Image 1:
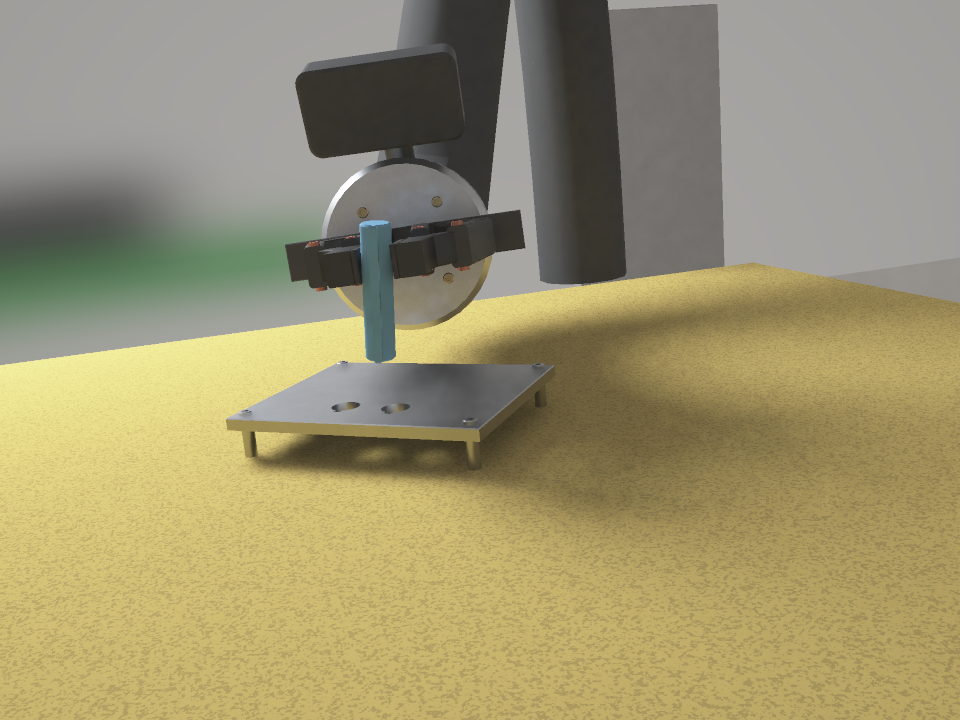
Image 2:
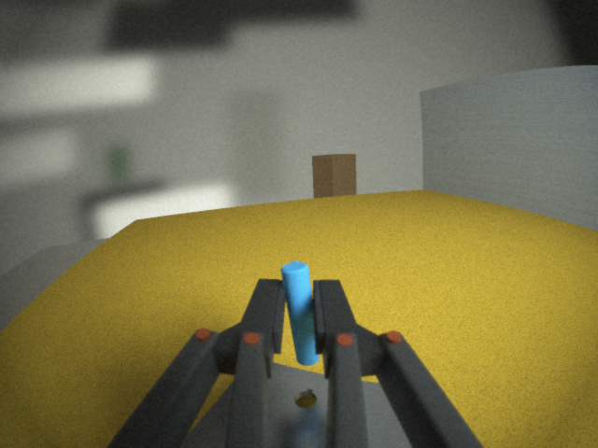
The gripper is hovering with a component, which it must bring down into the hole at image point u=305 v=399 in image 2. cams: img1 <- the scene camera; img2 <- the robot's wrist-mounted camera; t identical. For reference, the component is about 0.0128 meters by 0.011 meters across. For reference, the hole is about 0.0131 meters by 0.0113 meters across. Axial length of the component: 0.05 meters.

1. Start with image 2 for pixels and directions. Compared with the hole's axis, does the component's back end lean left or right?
Left
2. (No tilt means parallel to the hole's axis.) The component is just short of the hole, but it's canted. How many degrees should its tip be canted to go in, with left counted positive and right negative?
+4.4°
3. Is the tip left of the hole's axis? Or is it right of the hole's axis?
Right
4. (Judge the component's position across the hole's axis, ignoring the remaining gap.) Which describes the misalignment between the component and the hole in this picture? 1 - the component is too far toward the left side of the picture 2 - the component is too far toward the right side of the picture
2
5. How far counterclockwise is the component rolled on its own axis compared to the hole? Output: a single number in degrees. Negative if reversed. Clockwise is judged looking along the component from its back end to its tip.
20.4
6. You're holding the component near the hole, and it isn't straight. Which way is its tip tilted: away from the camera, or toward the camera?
toward
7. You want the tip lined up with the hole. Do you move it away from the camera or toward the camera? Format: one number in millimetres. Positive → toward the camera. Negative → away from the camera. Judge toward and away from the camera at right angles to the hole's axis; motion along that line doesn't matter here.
9.6
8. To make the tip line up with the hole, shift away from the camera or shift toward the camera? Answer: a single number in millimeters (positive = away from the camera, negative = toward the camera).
-9.6
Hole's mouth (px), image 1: (395, 407)
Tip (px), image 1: (380, 358)
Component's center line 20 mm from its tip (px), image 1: (378, 305)
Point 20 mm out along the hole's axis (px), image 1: (390, 356)
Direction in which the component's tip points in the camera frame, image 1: [0.01, 0.95, 0.31]
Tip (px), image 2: (308, 359)
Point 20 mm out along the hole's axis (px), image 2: (304, 376)
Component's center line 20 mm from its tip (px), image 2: (303, 327)
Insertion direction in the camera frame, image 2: [0.05, 0.97, 0.26]
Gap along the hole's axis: 22.1 mm
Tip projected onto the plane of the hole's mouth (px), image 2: (309, 385)
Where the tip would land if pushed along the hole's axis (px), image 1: (387, 415)
